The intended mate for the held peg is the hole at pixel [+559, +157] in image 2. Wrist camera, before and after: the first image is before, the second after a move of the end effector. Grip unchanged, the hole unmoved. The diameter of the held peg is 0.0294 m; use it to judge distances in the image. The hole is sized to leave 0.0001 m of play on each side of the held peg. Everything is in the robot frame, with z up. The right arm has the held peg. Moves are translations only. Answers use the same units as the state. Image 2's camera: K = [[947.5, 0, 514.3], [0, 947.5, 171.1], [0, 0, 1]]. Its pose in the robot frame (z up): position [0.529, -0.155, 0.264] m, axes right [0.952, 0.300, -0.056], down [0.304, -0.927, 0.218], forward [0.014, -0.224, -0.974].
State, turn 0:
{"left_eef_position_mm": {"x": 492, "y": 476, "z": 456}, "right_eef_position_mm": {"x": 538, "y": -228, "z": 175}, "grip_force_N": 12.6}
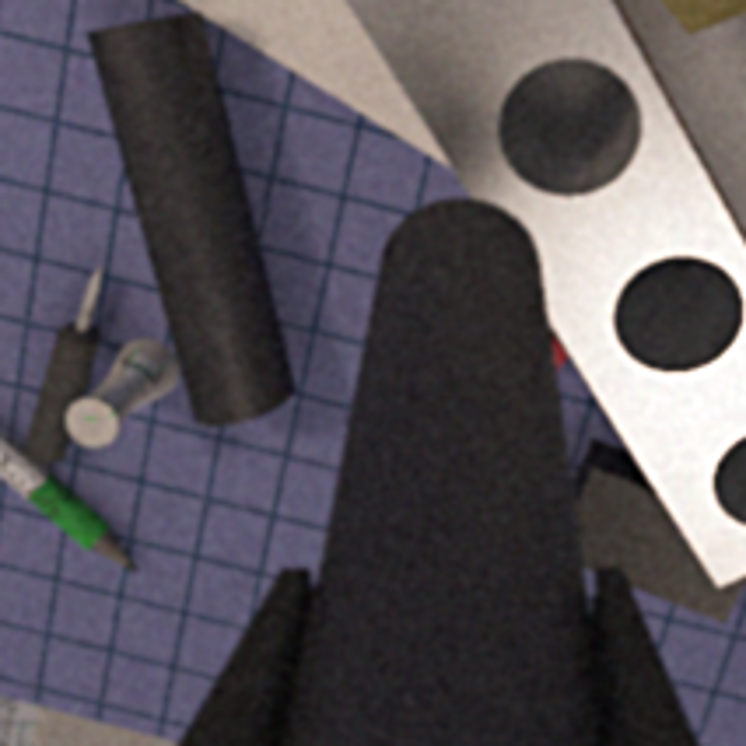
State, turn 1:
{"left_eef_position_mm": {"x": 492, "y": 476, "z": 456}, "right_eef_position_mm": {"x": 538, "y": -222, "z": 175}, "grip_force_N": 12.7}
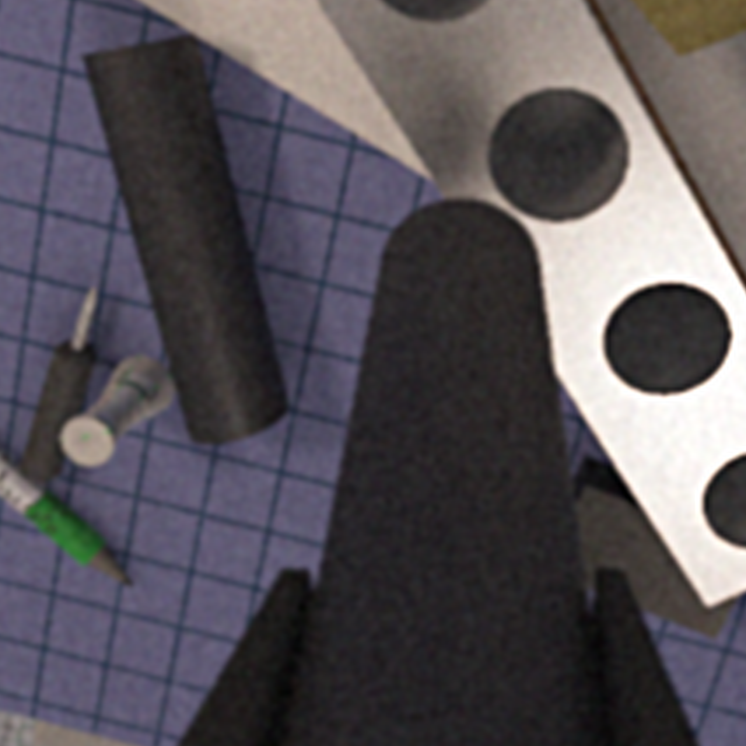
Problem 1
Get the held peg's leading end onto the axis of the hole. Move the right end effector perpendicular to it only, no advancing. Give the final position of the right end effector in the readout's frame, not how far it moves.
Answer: {"x": 553, "y": -204, "z": 175}
